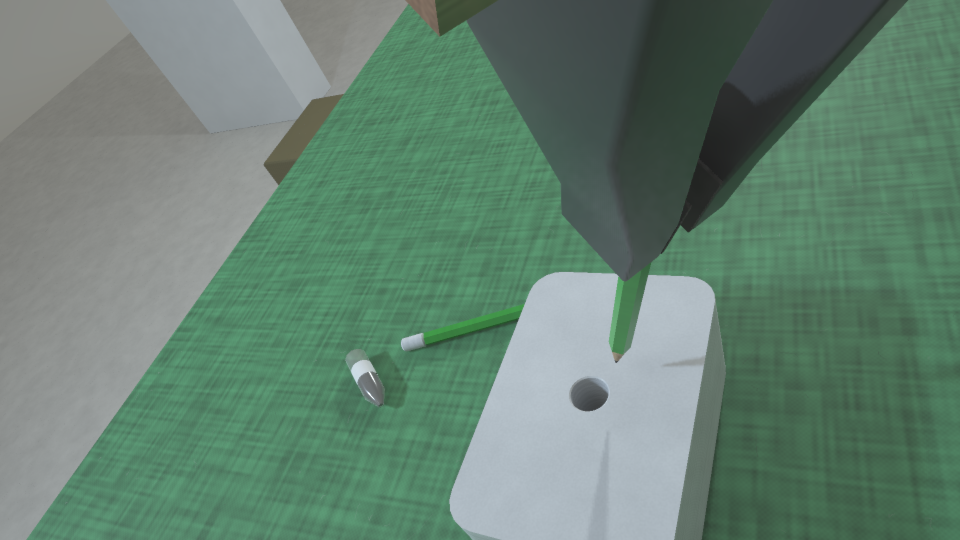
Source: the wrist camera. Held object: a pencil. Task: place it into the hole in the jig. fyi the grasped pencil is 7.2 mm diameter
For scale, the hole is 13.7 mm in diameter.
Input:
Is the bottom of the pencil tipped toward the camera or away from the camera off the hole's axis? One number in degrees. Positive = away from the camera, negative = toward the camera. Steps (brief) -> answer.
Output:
Bottom at (616, 362)
50 mm back along its center line: (628, 301)
If it were straight, that would be at (581, 264)
The difference has a component of 42.5 px toward the camera
At about 2.61 px/mm, that's 42.5 / 2.61 = 16.3 mm
Its rear end leans asin(16.3 / 50) = 19° that way, so its bottom points away from the camera
Answer: 19
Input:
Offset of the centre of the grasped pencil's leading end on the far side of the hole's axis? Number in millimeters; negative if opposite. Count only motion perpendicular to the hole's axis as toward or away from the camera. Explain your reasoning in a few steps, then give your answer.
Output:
Bottom at (616, 362), hole at (589, 393)
Gap along the axis ≈ 9.3 mm
Pushed straight in, it lands at (621, 377)
Its miss has a component of 4.3 px away from the camera
Scale that way ≈ 2.4 px/mm
Offset = 4.3 / 2.4 = 1.8 mm
Answer: 1.8
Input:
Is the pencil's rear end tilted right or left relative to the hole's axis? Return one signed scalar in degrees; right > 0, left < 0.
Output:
9
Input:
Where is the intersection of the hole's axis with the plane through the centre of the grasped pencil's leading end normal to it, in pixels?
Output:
(582, 379)
